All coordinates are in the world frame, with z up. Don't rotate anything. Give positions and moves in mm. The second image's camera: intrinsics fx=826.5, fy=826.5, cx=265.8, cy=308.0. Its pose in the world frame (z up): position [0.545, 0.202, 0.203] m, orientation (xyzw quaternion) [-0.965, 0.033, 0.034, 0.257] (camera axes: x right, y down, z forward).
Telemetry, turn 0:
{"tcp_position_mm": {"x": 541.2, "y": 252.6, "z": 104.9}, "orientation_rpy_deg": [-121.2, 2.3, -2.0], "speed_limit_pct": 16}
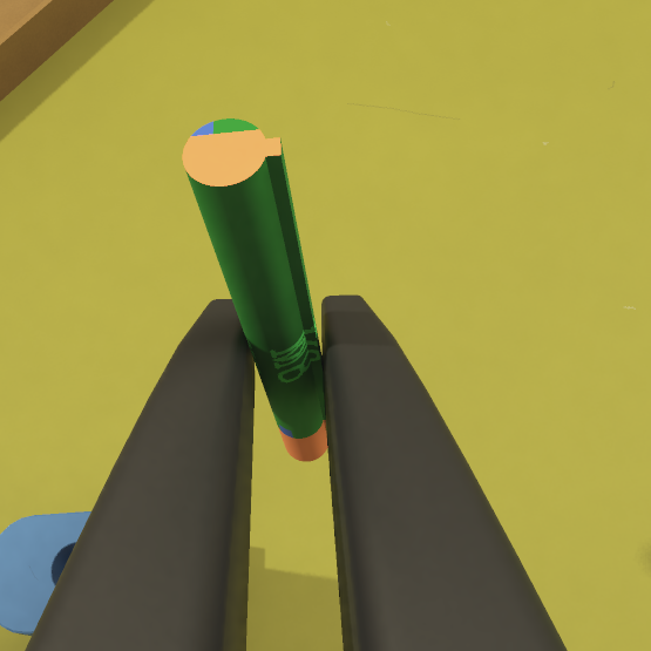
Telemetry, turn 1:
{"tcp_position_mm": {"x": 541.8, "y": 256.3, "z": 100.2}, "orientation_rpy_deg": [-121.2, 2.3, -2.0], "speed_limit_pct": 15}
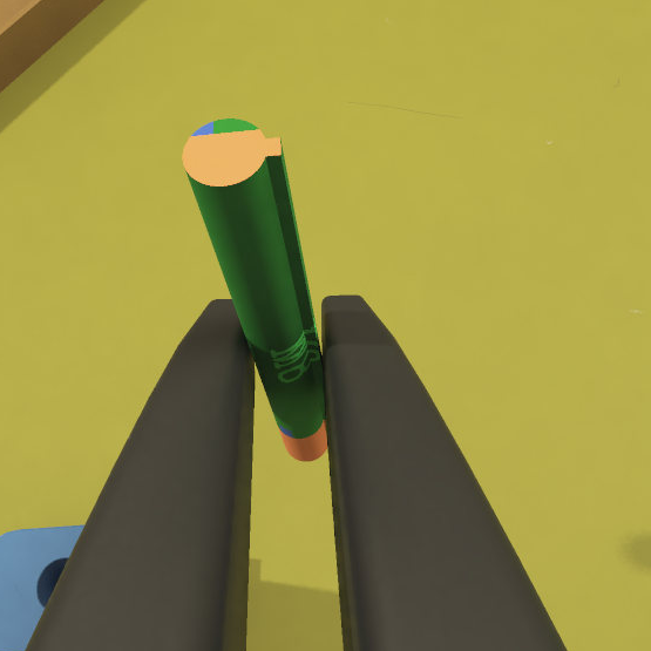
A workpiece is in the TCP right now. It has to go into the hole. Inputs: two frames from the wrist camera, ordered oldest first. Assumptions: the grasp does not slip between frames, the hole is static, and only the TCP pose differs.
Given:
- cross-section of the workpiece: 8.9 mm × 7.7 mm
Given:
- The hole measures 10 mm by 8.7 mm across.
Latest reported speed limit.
15%
